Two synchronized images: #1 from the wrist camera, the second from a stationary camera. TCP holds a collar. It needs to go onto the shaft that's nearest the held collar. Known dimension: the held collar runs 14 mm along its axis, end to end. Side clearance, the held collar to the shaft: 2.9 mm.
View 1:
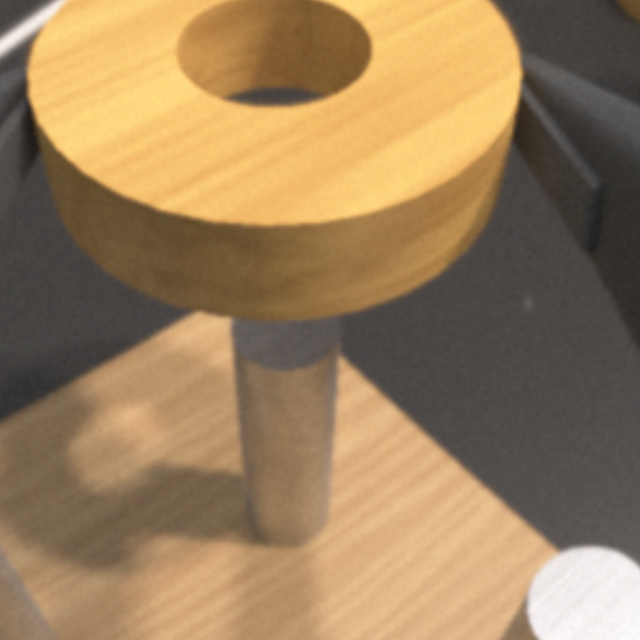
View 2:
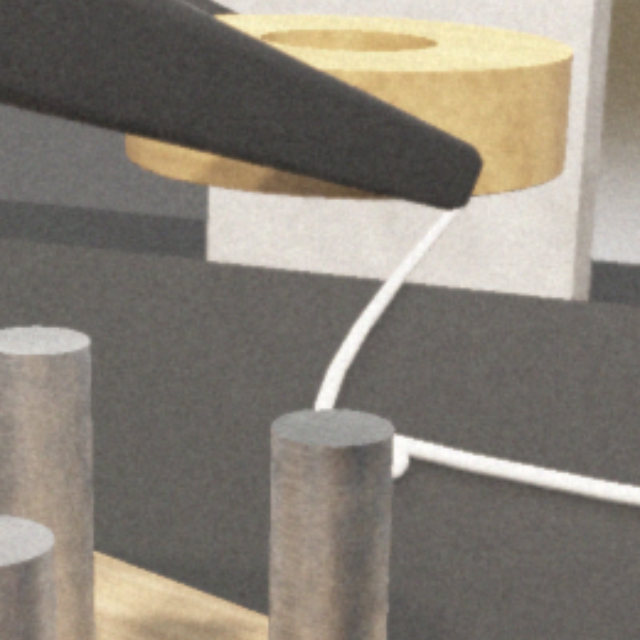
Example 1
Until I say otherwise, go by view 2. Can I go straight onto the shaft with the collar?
Yes. It's lined up and straight, so guide it straight on.
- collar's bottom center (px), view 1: (275, 142)
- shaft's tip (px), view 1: (285, 326)
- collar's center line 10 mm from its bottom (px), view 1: (274, 76)
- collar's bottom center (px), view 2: (346, 157)
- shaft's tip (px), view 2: (333, 427)
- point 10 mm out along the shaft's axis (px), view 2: (335, 353)
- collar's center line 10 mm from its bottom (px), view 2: (348, 75)
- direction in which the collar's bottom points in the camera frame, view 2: [-0.04, 0.93, 0.37]
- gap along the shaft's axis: 35.0 mm
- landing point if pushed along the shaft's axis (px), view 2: (337, 424)
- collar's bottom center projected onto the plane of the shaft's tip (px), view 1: (279, 322)
